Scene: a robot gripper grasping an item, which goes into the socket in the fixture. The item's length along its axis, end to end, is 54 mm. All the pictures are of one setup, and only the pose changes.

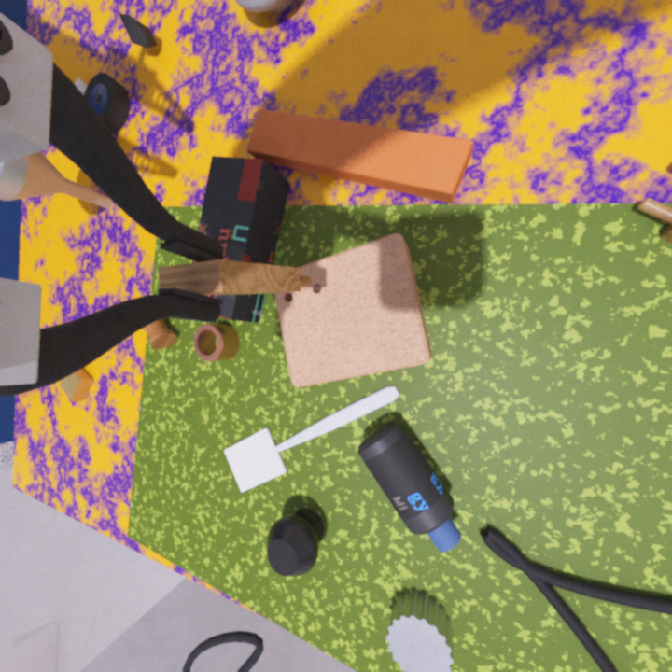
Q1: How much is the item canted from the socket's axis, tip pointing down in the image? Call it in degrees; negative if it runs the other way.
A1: -11
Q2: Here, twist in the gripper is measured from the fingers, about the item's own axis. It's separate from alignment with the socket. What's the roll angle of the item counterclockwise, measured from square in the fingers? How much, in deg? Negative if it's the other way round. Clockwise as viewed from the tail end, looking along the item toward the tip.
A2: -1
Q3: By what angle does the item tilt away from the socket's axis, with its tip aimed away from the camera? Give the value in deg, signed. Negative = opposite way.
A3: -4

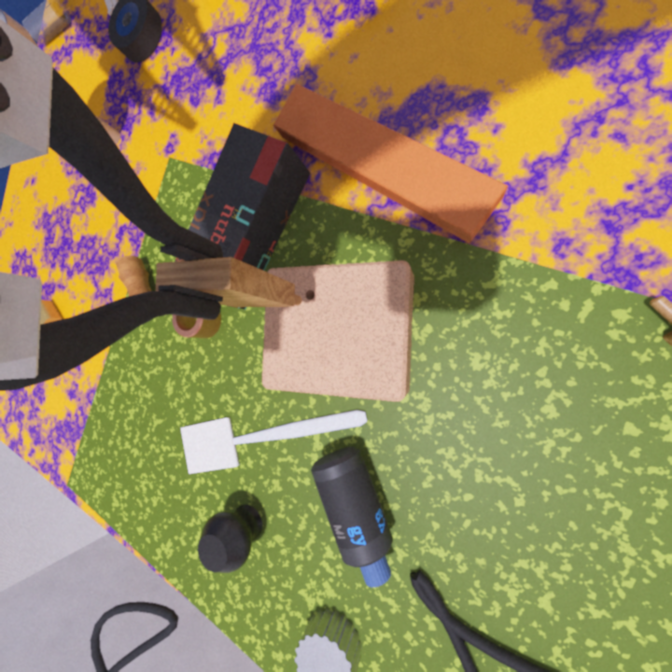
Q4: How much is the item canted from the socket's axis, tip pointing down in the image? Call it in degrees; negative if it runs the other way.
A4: -1
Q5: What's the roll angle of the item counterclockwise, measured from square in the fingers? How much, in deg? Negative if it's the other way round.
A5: 0
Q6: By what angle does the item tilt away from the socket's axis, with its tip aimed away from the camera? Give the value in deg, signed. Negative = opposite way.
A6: 0

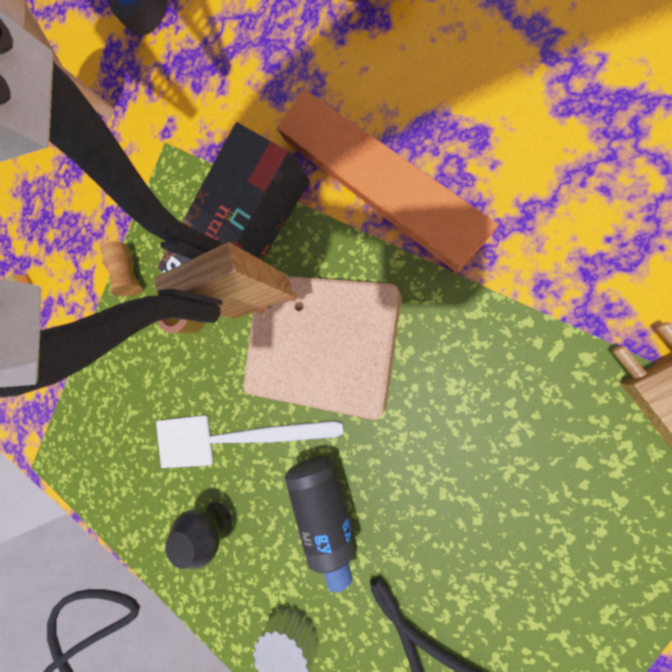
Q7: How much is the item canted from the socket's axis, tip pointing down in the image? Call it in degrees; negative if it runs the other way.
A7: 1
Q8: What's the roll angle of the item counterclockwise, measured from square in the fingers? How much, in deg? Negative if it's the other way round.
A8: 19
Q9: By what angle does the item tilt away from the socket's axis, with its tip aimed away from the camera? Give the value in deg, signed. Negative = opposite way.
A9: -1

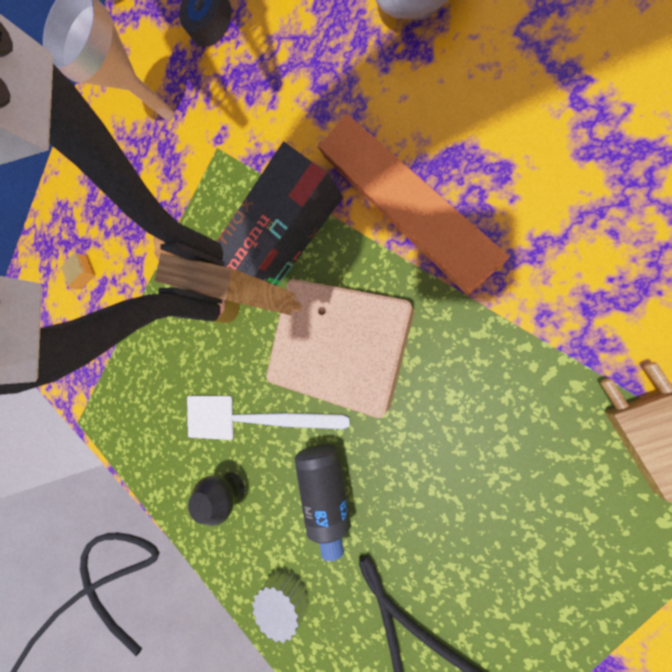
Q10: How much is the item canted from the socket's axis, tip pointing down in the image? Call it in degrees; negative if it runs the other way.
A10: 0
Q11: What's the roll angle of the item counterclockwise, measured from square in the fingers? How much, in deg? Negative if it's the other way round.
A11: -13
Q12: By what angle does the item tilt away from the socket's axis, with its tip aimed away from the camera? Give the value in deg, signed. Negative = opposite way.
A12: 0

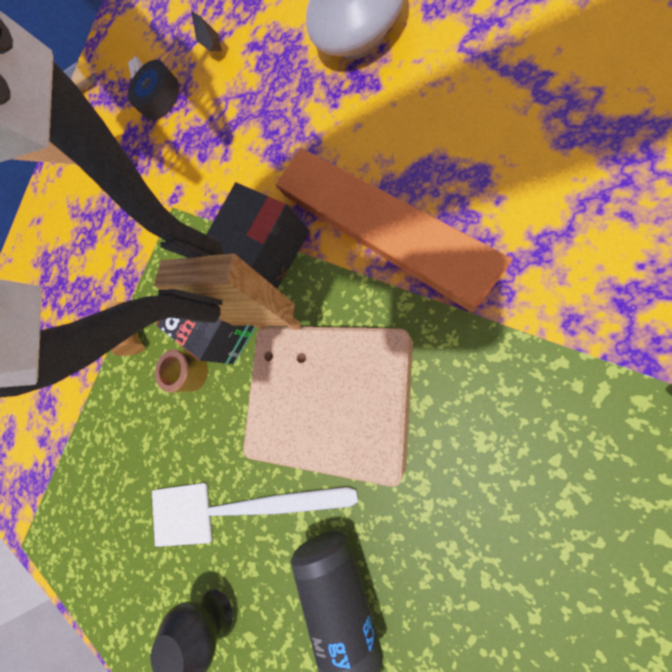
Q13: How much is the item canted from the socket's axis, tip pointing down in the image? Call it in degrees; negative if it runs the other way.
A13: 7
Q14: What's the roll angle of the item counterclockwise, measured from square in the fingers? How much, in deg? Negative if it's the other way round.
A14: 0

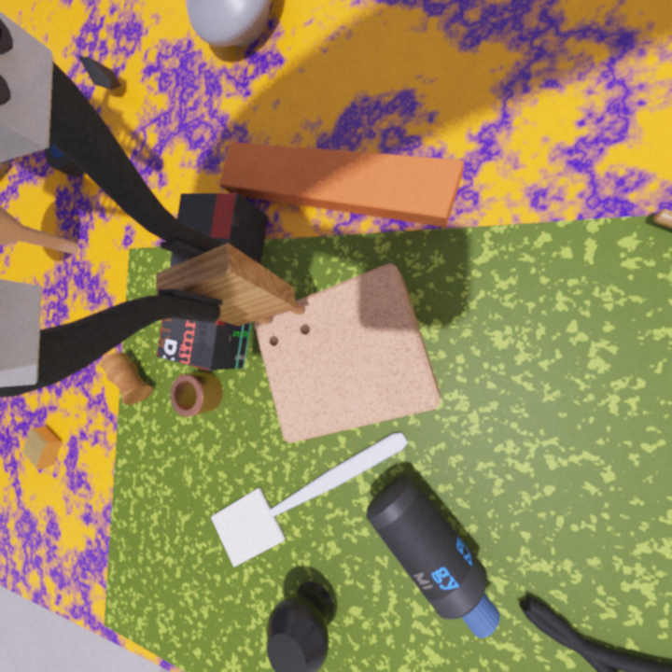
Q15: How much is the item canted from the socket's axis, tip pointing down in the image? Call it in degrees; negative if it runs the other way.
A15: 7
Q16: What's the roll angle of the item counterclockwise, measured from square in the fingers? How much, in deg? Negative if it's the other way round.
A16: 15
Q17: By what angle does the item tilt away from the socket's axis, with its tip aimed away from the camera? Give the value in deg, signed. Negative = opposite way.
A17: -3

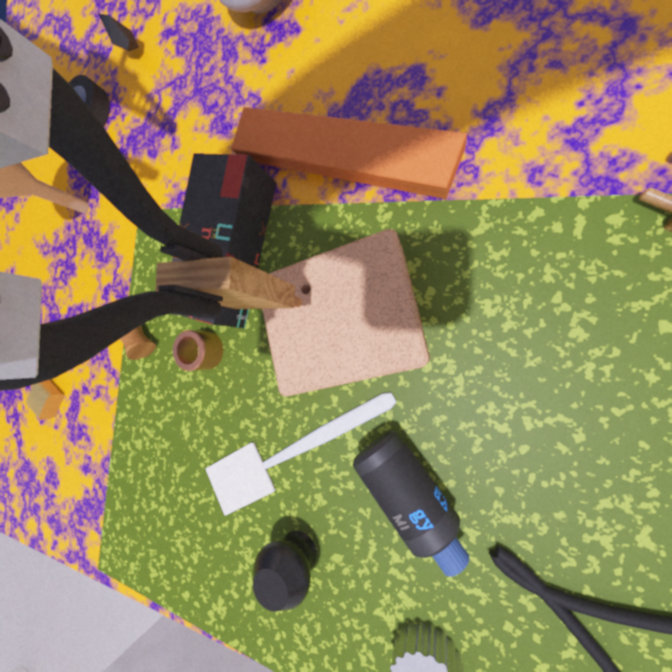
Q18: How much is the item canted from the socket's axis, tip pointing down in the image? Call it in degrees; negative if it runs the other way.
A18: 0
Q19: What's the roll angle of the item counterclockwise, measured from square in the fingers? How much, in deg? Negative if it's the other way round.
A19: 0
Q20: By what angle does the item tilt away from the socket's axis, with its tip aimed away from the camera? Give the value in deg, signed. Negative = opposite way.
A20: 0

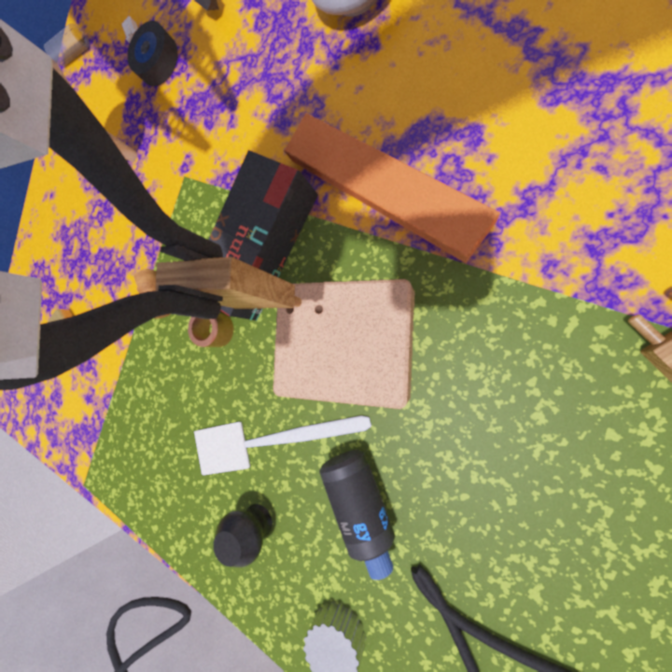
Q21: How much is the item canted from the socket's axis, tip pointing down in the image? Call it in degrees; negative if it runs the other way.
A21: 0
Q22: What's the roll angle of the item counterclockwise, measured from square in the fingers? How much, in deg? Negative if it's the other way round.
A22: 0
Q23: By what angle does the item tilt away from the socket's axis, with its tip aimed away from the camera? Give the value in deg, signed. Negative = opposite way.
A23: 0
